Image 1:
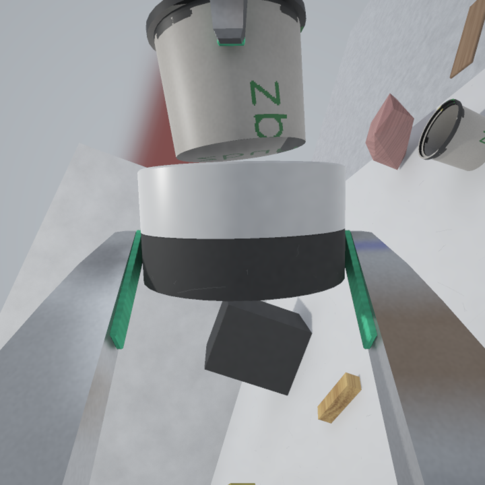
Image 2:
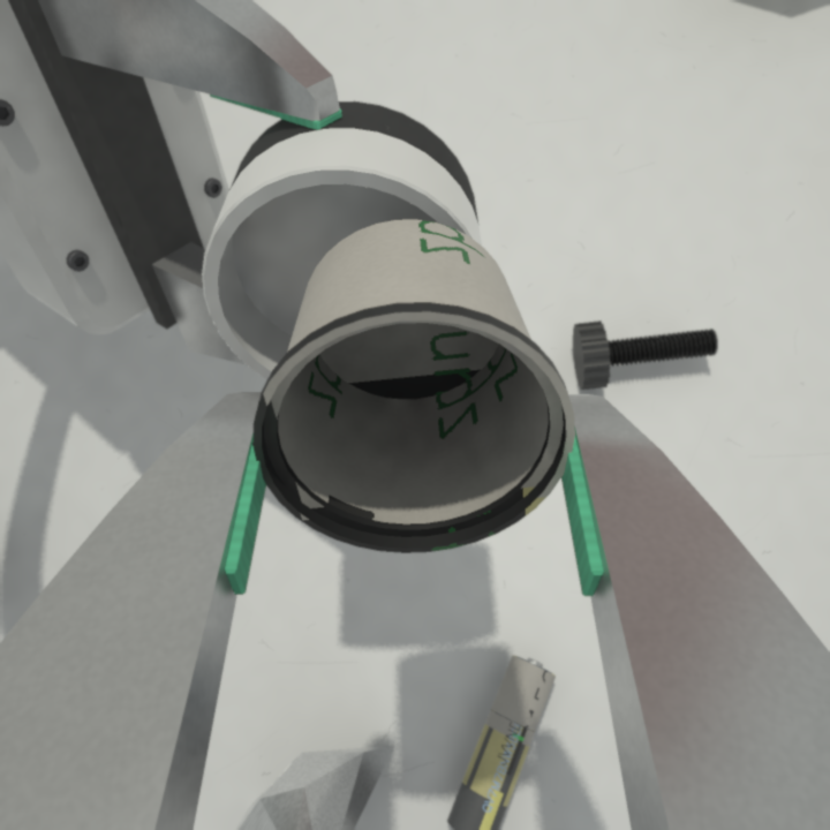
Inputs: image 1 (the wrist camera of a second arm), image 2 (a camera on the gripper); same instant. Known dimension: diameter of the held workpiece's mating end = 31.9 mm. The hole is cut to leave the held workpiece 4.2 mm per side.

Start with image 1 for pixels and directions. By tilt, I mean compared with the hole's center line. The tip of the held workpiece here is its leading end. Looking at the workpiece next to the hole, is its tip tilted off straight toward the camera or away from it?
Its tip is tilted off toward the camera.

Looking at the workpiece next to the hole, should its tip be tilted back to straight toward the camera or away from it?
Its tip should be tilted back away from the camera.

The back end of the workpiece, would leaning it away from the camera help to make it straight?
No

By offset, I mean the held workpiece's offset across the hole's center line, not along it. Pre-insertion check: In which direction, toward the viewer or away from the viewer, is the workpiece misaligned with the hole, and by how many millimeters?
Away from the viewer, 9.8 mm

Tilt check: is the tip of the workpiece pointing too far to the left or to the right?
right

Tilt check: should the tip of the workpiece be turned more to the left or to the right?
left
